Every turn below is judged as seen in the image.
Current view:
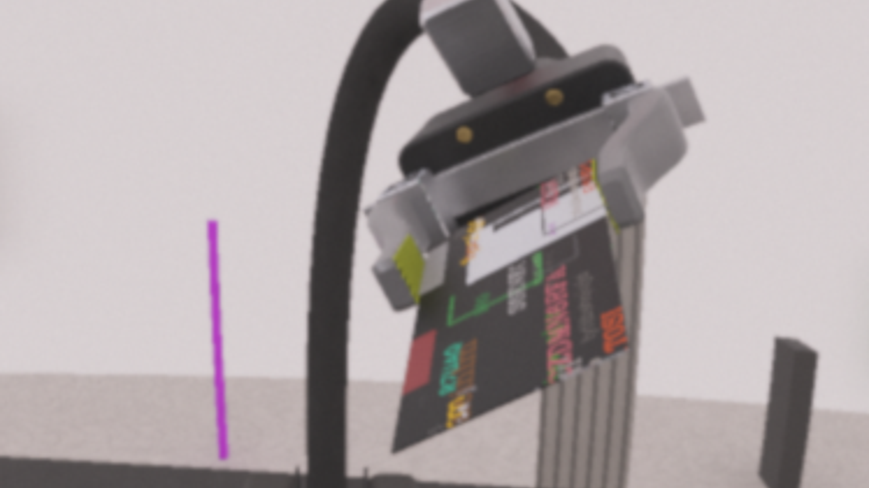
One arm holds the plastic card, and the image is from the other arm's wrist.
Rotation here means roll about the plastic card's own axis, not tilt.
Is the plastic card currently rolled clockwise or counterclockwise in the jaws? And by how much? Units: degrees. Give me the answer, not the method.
7° counterclockwise
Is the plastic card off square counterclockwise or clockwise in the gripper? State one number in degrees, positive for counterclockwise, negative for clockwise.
7
